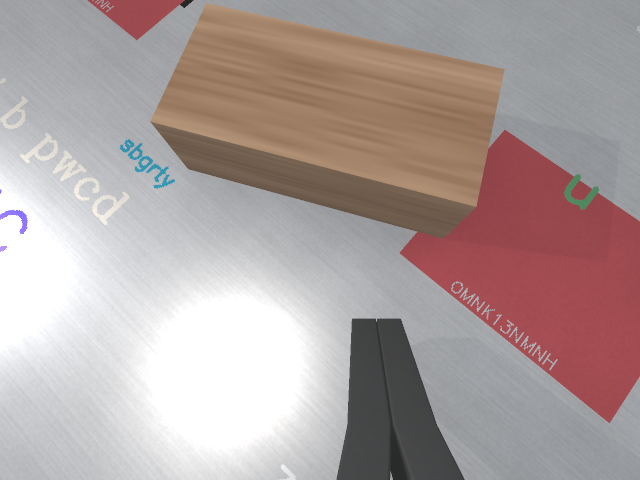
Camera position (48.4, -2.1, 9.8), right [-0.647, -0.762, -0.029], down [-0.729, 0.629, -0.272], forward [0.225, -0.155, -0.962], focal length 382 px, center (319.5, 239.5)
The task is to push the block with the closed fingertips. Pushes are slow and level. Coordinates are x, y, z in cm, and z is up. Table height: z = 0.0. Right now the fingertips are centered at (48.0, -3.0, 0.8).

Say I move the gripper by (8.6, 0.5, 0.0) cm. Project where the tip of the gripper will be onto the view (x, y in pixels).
(149, 106)

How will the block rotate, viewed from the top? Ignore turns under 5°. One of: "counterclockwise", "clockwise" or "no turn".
clockwise
